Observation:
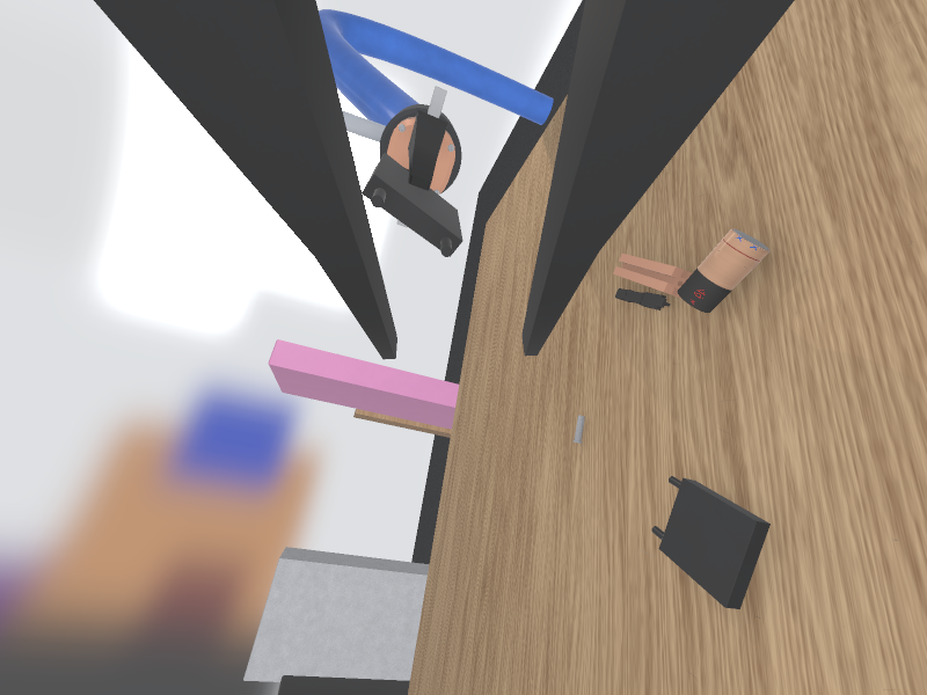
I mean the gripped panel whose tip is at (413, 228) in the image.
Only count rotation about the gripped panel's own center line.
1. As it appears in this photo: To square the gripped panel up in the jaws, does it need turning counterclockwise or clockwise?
counterclockwise
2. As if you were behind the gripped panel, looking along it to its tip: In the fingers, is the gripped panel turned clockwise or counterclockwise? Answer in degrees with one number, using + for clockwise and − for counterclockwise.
-18.0
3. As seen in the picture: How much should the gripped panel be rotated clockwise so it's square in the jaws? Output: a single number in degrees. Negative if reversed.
-18.0
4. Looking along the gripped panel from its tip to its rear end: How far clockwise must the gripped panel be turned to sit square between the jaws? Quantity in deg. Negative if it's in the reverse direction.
-18.0
